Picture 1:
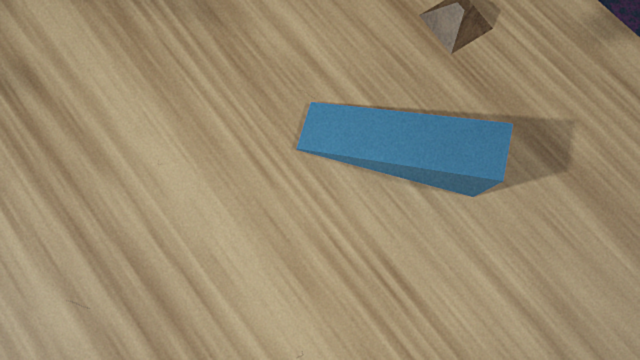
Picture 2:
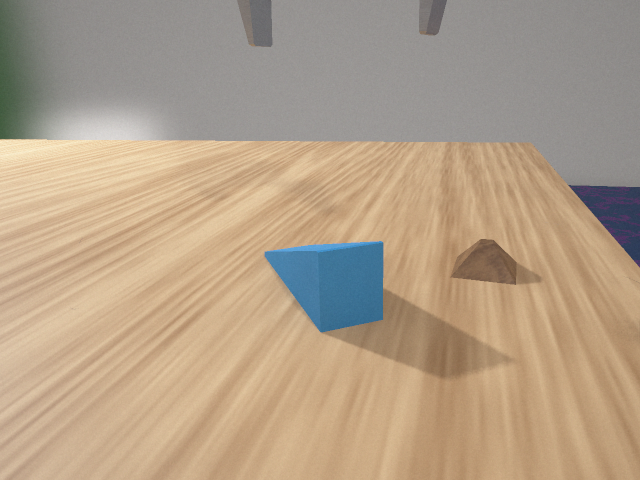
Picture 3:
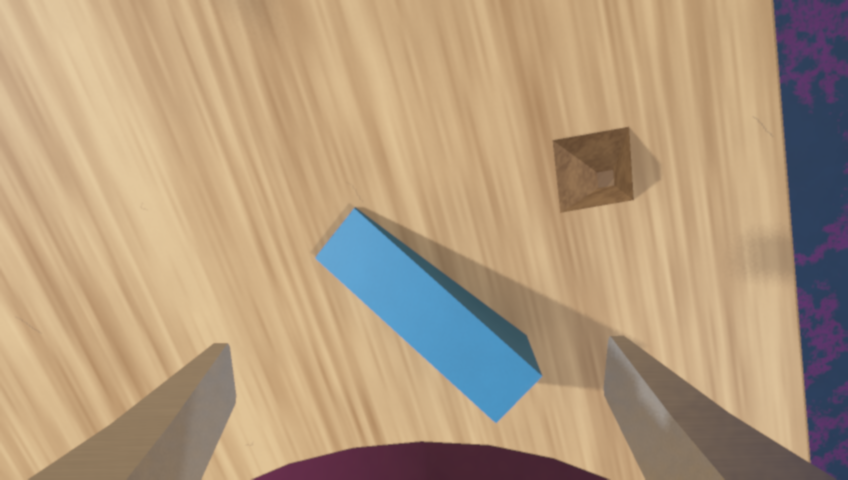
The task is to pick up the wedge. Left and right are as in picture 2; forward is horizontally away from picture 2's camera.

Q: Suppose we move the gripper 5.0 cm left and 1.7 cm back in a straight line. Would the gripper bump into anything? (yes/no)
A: no
